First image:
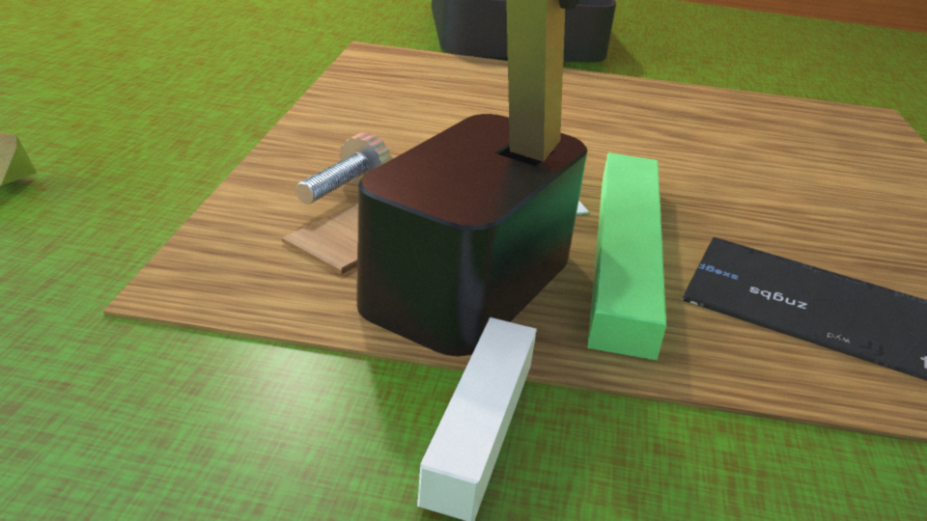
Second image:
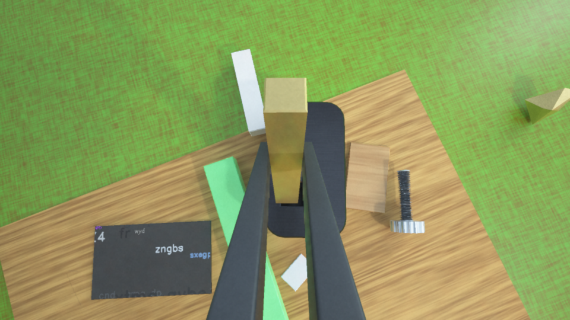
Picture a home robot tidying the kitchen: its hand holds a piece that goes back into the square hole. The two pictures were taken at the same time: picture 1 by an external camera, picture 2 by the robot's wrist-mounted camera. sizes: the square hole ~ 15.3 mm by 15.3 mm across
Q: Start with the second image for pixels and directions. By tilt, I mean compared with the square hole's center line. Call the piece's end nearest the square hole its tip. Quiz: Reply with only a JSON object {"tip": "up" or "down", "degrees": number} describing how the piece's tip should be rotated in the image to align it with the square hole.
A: {"tip": "up", "degrees": 16}
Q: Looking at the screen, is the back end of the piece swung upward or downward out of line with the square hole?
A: upward
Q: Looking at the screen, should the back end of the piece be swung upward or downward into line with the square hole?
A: downward
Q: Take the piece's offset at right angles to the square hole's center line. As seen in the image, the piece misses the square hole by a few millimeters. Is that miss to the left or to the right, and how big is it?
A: To the left, 3.9 mm
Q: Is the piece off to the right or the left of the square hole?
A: It's off to the left.
